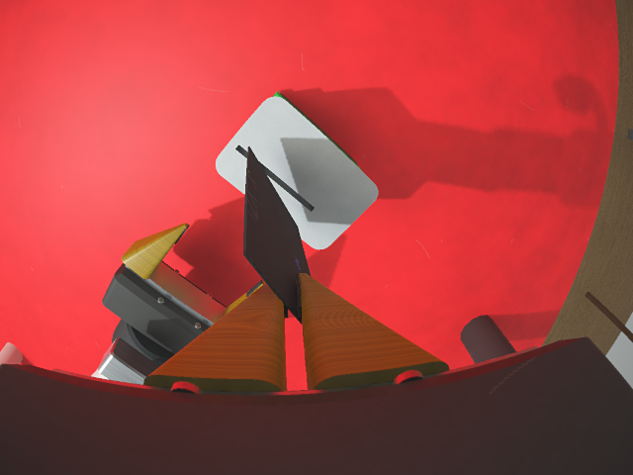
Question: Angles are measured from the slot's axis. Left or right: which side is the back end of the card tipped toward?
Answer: Right
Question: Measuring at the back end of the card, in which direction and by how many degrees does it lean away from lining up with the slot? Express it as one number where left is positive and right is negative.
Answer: -6.6°
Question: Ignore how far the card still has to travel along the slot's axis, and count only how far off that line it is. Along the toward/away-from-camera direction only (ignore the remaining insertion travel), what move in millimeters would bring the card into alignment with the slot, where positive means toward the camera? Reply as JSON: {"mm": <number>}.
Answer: {"mm": 2.6}
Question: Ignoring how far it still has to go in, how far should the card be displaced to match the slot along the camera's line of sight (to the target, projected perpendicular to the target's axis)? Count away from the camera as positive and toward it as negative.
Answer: -2.6 mm
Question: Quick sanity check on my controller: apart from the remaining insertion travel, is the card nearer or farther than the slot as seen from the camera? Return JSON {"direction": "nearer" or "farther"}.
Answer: {"direction": "farther"}
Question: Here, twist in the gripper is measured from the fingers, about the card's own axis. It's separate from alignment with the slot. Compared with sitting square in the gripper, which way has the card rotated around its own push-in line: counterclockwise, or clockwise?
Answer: It has rotated counterclockwise, by 25.8 degrees.
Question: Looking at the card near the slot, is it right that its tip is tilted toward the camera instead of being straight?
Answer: Yes
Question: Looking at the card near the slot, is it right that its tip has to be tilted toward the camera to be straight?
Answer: No
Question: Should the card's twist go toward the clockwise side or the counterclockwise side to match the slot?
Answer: counterclockwise
